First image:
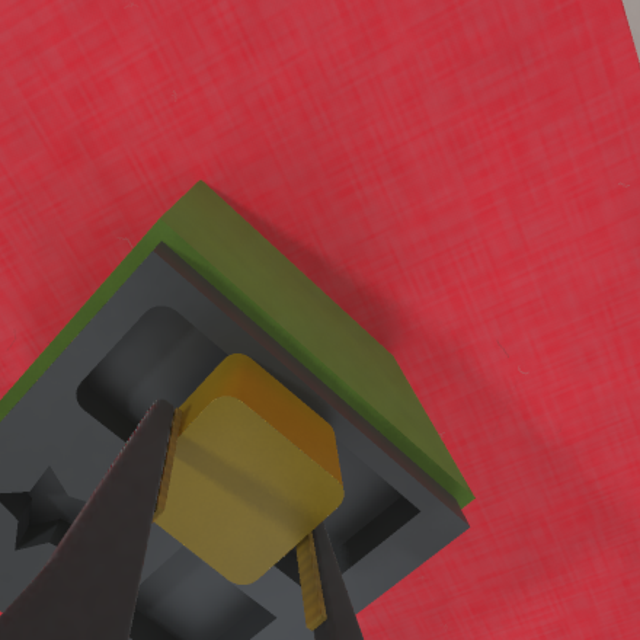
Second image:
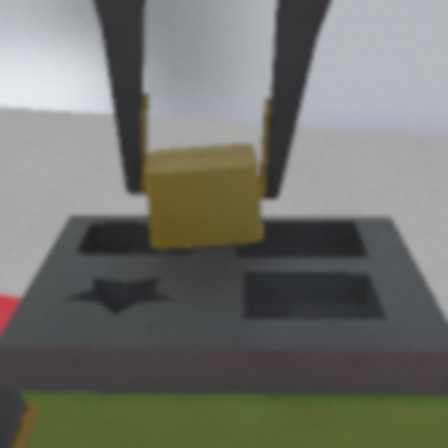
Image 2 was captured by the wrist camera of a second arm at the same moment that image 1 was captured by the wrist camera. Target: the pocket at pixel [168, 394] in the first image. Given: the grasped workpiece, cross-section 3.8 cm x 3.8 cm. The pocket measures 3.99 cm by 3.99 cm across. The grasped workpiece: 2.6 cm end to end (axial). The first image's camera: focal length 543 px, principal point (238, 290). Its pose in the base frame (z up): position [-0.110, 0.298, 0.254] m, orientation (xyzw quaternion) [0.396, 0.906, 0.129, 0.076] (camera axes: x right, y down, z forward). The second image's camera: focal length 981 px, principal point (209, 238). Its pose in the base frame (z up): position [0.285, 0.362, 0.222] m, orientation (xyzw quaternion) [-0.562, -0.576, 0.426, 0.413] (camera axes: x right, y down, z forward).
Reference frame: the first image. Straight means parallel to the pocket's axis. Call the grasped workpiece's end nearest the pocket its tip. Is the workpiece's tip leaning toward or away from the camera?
It's leaning away from the camera.
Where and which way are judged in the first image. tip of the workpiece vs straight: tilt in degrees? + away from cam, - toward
+2.1°
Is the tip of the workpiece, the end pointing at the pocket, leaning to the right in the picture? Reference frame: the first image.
Yes
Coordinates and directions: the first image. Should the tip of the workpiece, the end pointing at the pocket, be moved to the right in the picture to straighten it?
No
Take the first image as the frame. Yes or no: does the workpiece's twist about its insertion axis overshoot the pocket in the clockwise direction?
No
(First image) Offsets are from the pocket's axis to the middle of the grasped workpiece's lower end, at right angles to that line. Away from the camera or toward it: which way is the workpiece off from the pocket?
away
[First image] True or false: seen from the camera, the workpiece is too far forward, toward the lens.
False
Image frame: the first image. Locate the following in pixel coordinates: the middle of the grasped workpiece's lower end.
(244, 437)
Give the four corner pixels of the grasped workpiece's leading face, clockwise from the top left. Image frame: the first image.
(236, 345), (342, 435), (251, 521), (149, 439)
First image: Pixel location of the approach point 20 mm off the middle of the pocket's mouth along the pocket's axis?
(155, 434)
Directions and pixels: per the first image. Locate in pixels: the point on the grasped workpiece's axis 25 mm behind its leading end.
(235, 492)
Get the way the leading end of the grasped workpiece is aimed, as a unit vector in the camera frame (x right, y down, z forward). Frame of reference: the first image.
[0.09, -0.25, 0.96]
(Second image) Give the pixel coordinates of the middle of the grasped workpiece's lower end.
(206, 229)
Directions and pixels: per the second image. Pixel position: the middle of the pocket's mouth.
(139, 237)
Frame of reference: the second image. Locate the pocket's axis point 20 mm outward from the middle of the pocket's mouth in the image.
(138, 182)
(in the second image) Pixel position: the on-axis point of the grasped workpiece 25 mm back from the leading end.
(201, 160)
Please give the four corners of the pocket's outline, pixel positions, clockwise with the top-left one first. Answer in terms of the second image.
(90, 221), (198, 222), (194, 255), (73, 255)
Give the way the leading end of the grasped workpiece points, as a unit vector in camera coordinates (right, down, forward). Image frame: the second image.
[0.07, 0.95, 0.30]
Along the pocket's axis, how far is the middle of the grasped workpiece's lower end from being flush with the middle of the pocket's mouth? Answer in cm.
0.1 cm
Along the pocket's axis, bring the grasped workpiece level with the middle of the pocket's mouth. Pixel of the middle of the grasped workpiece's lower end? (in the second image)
(206, 233)
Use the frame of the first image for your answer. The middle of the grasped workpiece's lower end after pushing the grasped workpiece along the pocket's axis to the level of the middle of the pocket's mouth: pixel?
(244, 434)
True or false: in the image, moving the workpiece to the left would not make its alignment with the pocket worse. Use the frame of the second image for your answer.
True
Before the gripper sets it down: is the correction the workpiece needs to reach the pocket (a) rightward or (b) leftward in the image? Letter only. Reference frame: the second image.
b
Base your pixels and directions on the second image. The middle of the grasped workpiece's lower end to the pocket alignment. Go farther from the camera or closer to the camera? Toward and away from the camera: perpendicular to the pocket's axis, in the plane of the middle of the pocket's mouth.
closer
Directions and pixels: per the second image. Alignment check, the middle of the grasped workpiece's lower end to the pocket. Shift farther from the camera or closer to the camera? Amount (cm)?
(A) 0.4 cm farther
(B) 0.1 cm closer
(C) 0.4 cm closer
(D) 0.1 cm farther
C
